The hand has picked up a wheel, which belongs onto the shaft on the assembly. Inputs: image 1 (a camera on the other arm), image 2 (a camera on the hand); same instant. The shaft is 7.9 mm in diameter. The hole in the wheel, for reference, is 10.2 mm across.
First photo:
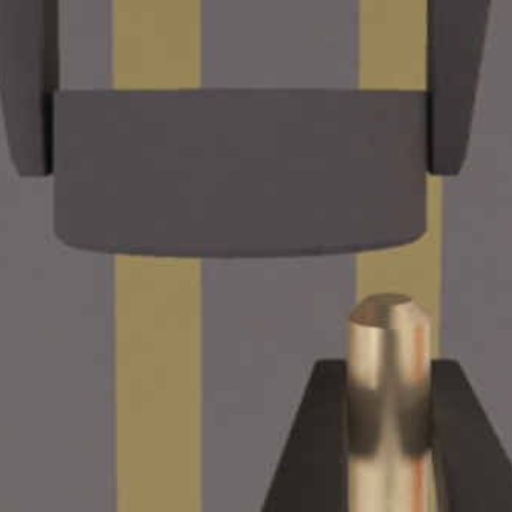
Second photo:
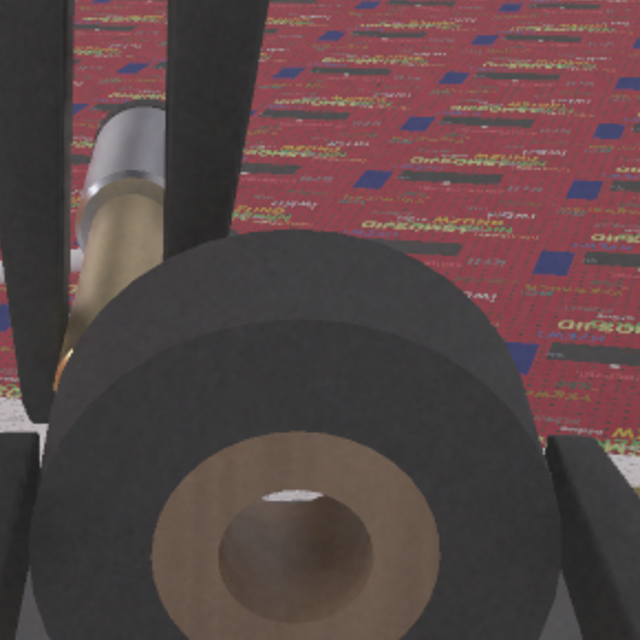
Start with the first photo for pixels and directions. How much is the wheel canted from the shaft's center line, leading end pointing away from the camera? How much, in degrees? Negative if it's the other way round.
-7
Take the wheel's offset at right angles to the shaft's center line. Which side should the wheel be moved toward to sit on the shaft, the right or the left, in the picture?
right
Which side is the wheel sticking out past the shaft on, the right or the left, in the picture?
left
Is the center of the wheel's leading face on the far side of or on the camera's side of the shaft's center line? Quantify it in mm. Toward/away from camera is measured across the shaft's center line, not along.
1.1 mm to the far side
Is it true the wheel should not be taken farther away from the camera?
Yes
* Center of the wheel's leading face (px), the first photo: [242, 237]
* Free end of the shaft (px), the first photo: [388, 298]
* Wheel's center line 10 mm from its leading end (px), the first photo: [242, 131]
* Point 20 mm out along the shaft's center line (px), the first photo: [389, 88]
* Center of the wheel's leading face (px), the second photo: [289, 442]
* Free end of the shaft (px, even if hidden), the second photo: [104, 396]
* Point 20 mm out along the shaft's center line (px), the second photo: [83, 523]
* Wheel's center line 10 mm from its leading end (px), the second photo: [293, 523]
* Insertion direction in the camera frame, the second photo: [-0.01, -0.20, 0.98]
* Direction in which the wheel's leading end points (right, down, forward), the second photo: [-0.01, -0.31, 0.95]
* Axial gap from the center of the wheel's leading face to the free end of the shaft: 5.8 mm
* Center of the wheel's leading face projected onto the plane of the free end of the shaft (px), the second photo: [286, 409]
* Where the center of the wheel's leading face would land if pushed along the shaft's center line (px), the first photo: [243, 296]
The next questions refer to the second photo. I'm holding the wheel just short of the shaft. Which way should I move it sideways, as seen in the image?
Left.
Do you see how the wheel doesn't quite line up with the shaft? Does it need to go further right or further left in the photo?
It needs to go further left.
